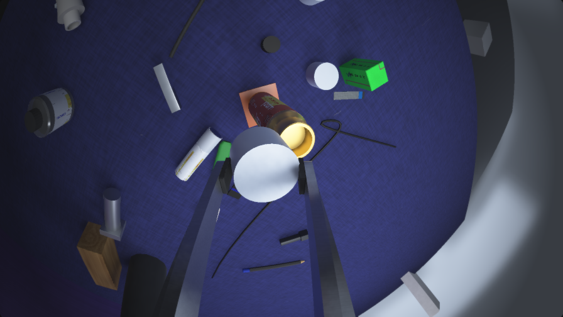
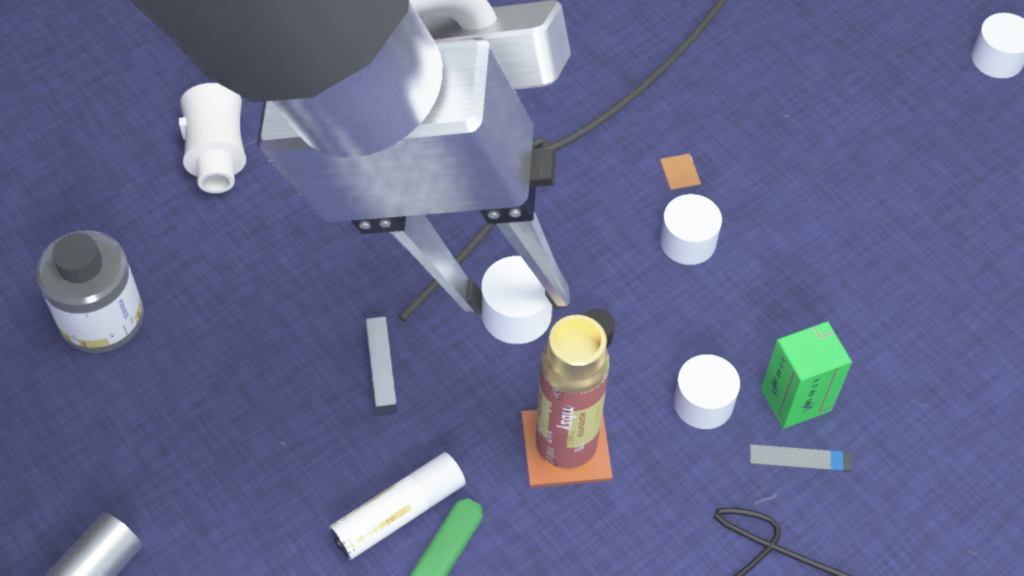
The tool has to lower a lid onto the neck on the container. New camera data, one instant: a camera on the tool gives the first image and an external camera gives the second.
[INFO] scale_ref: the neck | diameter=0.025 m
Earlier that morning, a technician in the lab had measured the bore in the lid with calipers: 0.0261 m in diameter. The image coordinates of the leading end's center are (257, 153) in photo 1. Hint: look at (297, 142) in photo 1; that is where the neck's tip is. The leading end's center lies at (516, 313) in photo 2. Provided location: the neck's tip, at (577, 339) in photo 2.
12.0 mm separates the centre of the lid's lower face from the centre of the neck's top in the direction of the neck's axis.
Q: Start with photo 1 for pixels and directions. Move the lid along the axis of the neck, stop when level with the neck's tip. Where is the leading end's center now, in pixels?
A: (253, 144)
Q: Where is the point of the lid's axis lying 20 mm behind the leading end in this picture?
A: (266, 173)
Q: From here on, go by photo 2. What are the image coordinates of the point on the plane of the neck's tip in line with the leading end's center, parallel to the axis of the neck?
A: (516, 328)
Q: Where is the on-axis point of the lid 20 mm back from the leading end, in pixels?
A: (517, 288)
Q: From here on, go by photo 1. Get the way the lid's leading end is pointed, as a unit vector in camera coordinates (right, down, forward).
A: [-0.30, -0.46, 0.84]
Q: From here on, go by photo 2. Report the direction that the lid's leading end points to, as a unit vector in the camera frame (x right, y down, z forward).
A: [-0.02, 0.53, 0.85]
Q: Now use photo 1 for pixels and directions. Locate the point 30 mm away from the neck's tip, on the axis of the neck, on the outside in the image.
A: (319, 165)
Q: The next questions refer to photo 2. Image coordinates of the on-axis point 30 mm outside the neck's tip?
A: (581, 302)
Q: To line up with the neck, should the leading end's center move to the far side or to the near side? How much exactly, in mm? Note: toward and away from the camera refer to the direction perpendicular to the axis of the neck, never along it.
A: near side, 3 mm
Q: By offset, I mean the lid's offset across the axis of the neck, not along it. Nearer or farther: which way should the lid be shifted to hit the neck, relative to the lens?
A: Nearer
